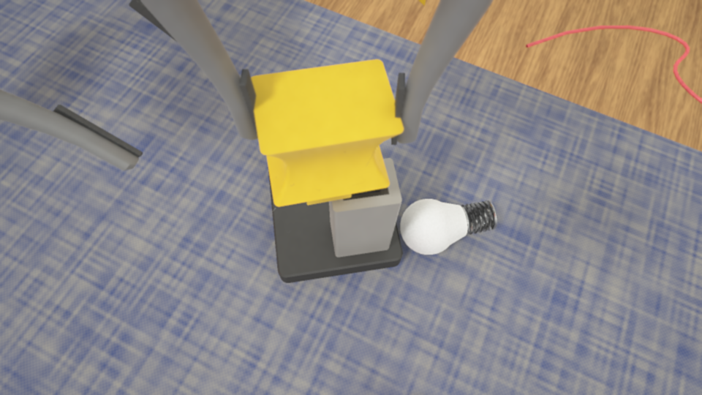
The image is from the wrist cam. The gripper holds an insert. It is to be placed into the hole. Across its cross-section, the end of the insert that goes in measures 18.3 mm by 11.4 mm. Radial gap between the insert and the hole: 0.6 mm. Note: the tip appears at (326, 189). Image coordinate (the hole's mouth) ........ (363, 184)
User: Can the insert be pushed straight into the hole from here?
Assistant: No. Turn the insert 3° clockwise, as seen from its back end. Shift the insert 16 mm right and 3 mm farther from the camera. Then slide it straight in.
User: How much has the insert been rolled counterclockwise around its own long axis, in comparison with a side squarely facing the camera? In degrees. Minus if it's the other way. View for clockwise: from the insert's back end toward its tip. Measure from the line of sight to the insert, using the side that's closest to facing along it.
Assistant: +10
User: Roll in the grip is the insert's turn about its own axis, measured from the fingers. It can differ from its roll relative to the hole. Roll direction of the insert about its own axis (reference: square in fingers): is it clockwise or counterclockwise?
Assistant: counterclockwise
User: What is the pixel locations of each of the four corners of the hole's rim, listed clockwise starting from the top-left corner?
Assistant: (338, 174), (383, 168), (389, 194), (343, 200)
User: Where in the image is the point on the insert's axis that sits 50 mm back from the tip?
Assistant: (325, 119)
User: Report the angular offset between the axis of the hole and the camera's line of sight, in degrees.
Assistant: 27°
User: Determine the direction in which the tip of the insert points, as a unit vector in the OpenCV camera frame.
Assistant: [-0.05, 0.44, 0.90]
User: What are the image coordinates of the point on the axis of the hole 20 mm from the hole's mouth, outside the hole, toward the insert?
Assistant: (366, 160)
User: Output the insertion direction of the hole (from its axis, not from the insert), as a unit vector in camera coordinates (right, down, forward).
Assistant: [-0.03, 0.44, 0.90]
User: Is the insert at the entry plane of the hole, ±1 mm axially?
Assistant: yes
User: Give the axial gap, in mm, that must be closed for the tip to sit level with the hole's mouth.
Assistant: 0 mm
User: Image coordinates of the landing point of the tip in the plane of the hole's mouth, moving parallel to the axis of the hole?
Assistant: (326, 190)
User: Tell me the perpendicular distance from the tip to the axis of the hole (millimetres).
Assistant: 16 mm
